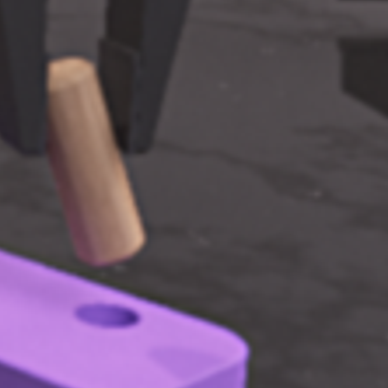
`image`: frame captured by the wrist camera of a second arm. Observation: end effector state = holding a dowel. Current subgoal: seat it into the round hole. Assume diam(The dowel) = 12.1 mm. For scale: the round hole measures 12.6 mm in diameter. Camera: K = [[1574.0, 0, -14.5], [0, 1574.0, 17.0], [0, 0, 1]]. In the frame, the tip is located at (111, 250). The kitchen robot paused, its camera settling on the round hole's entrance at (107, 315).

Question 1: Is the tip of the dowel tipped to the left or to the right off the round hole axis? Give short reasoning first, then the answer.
Tip at (111, 250)
30 mm back along its center line: (65, 99)
If it were straight, that would be at (124, 87)
The difference has a component of 57.0 px to the left
At about 5.75 px/mm, that's 57.0 / 5.75 = 9.9 mm
Its back end leans asin(9.9 / 30) = 19° that way, so its tip points to the right
Answer: Right

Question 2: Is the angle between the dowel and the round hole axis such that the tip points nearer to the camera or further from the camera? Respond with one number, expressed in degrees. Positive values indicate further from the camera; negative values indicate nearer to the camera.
9

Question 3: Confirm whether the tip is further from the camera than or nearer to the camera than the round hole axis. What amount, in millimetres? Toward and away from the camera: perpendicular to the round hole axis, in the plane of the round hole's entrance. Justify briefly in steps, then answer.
Tip at (111, 250), round hole at (107, 315)
Gap along the axis ≈ 12.6 mm
Pushed straight in, it lands at (106, 317)
Its miss has a component of 2.3 px nearer to the camera
Scale that way ≈ 1.98 px/mm
Offset = 2.3 / 1.98 = 1.2 mm
Answer: Nearer, 1.2 mm
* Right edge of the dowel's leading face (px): (139, 244)
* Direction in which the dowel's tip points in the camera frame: [0.29, 0.92, 0.28]
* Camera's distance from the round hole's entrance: 29.0 cm
